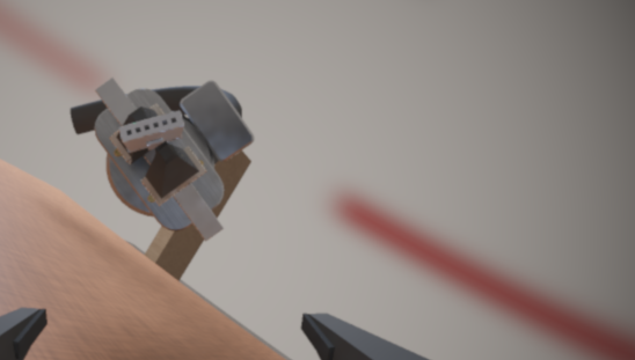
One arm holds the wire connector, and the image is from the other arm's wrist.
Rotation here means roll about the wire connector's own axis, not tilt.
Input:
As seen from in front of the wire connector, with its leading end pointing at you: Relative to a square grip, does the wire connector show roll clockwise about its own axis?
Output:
Yes
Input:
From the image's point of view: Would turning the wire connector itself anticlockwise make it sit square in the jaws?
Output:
Yes
